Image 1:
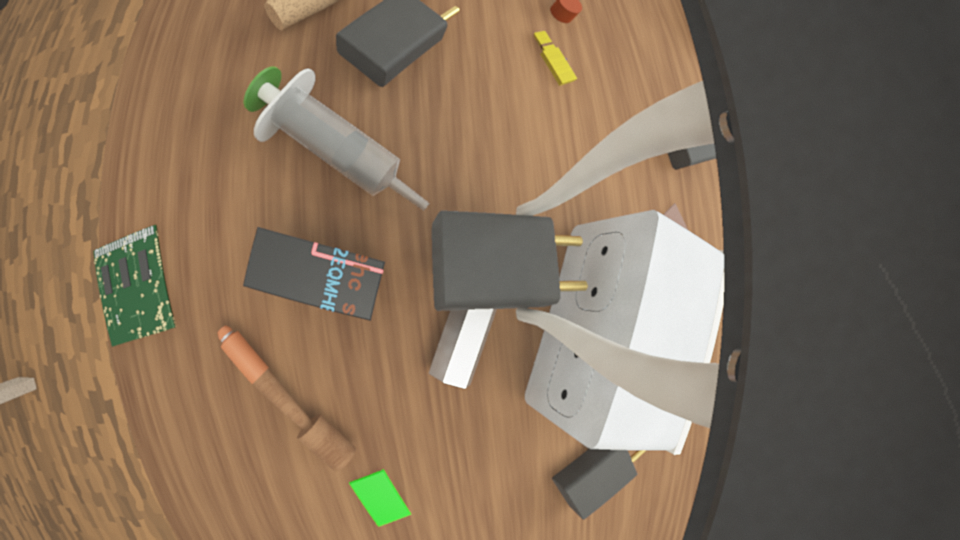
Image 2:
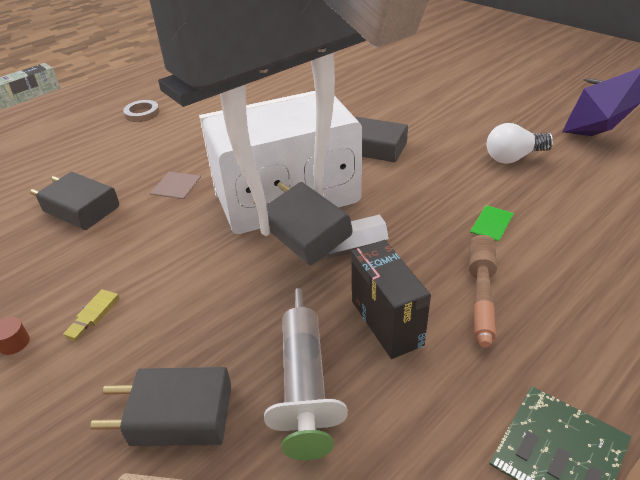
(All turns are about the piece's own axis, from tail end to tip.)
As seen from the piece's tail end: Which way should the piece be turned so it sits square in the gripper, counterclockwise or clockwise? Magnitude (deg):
clockwise, 11°
